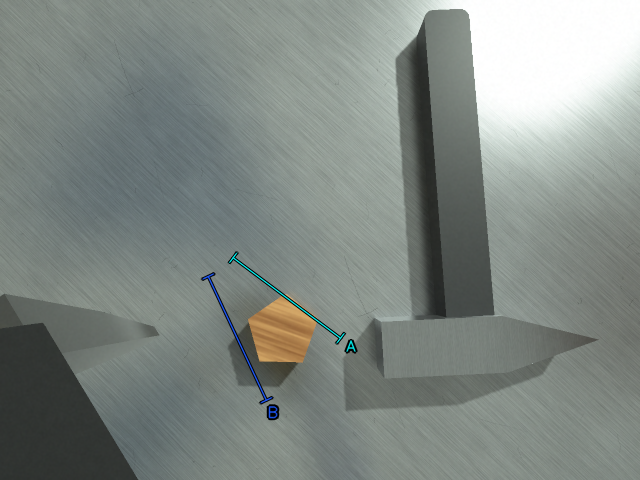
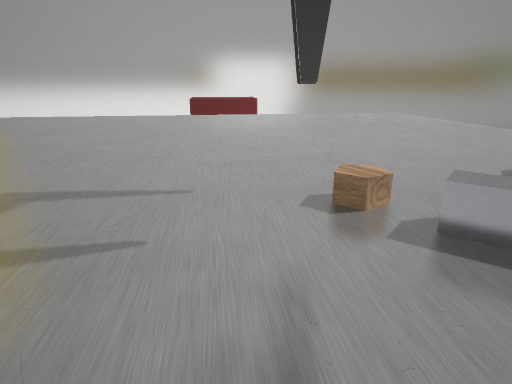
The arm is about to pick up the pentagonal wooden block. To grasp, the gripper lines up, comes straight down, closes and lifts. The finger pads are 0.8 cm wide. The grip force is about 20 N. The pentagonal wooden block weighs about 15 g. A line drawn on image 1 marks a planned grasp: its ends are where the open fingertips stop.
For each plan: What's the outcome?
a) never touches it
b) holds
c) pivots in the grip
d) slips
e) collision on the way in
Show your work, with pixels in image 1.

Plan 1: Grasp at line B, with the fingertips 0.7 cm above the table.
Open fingertips: (208, 276) and (266, 400)
Way in: clear.
Between the pads: nothing. They close 0.5 cm to the side of it.
Answer: a
